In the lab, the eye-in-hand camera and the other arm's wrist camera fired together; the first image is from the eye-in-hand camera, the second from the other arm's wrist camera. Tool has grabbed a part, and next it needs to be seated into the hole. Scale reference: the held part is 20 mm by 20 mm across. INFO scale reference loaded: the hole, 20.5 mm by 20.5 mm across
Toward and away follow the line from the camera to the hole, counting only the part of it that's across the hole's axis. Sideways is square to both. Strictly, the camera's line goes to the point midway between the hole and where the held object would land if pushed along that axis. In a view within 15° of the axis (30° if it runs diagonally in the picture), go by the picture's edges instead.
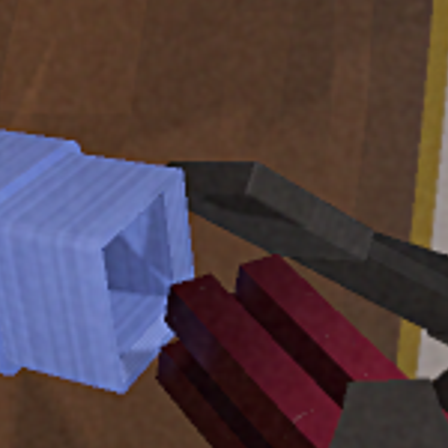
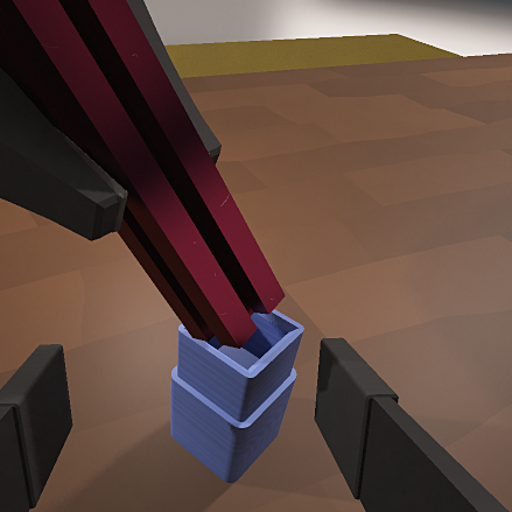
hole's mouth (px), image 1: (151, 279)
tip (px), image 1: (216, 316)
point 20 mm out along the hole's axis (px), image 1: (268, 300)
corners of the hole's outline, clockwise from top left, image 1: (110, 254), (174, 194), (186, 300), (127, 366)
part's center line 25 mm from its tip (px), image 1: (311, 419)
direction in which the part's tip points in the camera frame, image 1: [-0.59, -0.39, 0.71]
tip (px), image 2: (237, 317)
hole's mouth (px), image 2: (241, 328)
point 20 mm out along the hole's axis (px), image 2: (250, 274)
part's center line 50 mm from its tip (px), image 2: (131, 149)
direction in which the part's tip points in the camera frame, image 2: [0.50, 0.72, 0.47]
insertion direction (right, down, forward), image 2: [-0.05, 0.71, 0.70]
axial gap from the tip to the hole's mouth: 9.8 mm
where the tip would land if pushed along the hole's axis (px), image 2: (233, 342)
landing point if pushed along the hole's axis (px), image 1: (161, 306)
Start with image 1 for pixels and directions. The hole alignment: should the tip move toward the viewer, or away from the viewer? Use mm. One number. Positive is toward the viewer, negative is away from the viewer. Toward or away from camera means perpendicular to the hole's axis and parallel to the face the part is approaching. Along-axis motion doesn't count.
5.3
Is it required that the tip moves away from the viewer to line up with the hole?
no
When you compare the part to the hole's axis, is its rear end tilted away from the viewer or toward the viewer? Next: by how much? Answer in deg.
toward, 19°
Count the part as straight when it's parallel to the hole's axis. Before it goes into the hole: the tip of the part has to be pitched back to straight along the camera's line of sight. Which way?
Toward the lens
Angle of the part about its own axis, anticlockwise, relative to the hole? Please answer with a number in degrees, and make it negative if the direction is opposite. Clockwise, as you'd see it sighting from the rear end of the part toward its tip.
-2
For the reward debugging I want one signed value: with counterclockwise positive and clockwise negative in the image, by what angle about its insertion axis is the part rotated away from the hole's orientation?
-2°
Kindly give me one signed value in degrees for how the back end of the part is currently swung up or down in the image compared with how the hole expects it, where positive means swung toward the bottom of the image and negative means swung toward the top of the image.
+30°
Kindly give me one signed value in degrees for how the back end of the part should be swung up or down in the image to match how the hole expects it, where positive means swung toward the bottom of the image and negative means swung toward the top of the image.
-30°
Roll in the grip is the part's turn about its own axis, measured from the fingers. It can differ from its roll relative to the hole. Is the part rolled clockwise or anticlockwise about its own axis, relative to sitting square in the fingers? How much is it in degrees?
clockwise, 8°
